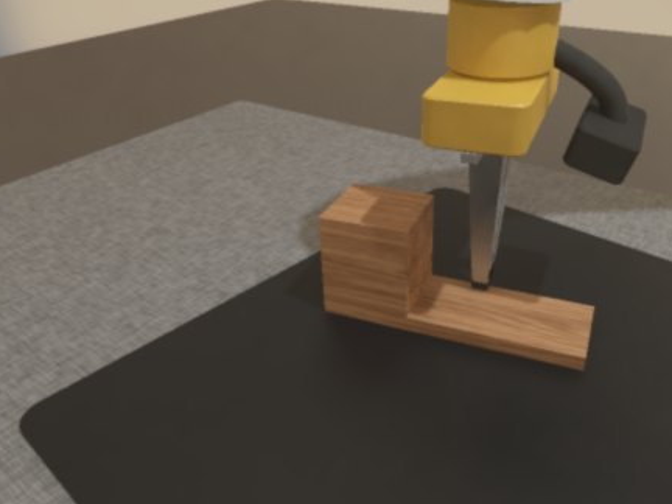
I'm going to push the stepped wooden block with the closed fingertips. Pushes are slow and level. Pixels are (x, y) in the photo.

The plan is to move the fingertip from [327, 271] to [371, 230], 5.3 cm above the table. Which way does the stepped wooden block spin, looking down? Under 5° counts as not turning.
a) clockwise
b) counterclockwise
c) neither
a
